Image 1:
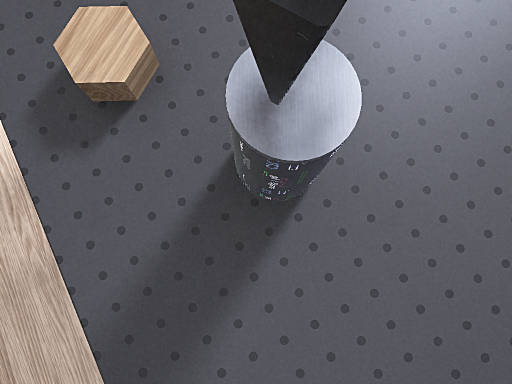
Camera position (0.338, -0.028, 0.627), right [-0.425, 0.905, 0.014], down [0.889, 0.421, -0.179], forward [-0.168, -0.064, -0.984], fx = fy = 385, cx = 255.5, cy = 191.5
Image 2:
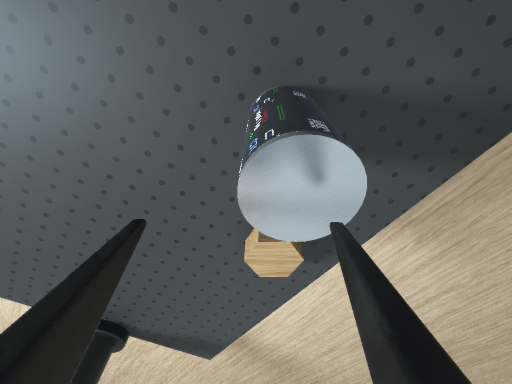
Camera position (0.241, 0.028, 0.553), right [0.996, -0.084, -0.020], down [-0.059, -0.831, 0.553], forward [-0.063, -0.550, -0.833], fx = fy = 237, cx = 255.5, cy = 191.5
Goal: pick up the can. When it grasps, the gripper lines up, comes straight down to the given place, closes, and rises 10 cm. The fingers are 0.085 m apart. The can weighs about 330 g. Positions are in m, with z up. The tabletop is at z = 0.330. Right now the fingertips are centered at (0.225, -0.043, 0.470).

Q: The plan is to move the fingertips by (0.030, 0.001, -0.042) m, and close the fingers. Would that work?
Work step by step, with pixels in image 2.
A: Open fingertips: (221, 171) and (363, 173)
Their height above the table: 0.098 m
Way in: clear.
The fingers overlap it by 0.024 m from their tips.
Width at the pads: 0.065 m
Once gripped, the pads press on it head-on.
Weight: about 330 g
Center of mass: (289, 148), 0.001 m horizontally from the middle of where it's gripped
The pads can hold that.
Answer: Yes.

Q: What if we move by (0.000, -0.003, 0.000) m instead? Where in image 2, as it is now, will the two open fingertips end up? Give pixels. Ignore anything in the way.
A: (148, 226) and (329, 228)

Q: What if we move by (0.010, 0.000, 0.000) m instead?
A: (167, 220) and (352, 223)

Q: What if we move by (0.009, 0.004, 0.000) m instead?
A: (161, 213) and (350, 215)
